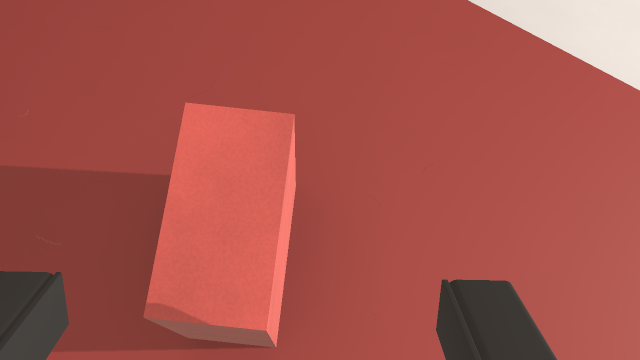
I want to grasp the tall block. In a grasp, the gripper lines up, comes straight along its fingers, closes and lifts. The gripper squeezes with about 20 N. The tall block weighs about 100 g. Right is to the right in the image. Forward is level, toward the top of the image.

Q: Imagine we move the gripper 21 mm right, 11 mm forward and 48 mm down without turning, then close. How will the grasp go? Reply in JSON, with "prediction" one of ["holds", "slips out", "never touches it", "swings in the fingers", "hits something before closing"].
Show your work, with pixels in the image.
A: Open fingertips: (205, 282) and (470, 287)
Their height above the table: 39 mm
Way in: a finger hits the tall block at (186, 320).
Answer: {"prediction": "hits something before closing"}
